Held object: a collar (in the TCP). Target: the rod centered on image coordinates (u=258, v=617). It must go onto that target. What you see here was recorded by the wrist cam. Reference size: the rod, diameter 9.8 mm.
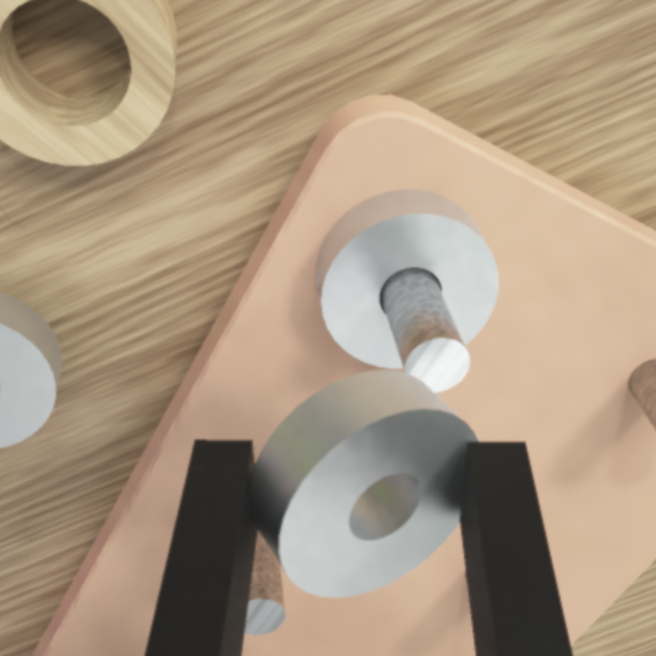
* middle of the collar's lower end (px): (349, 463)
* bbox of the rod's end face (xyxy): [230, 599, 285, 635]
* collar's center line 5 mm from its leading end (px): (368, 486)
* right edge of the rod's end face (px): (285, 613)
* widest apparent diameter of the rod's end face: 55 px
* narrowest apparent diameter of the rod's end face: 36 px
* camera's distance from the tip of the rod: 16.6 cm
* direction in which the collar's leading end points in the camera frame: [-0.48, -0.50, 0.72]
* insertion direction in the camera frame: [-0.14, -0.57, 0.81]
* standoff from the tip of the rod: 15 mm
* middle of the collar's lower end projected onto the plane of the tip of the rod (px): (335, 396)
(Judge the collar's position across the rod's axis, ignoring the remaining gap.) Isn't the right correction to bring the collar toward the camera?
No
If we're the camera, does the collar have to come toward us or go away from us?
away from us
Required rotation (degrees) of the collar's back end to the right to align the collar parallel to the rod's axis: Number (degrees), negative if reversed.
-21
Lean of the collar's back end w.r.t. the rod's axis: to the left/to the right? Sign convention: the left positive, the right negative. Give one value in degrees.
-21
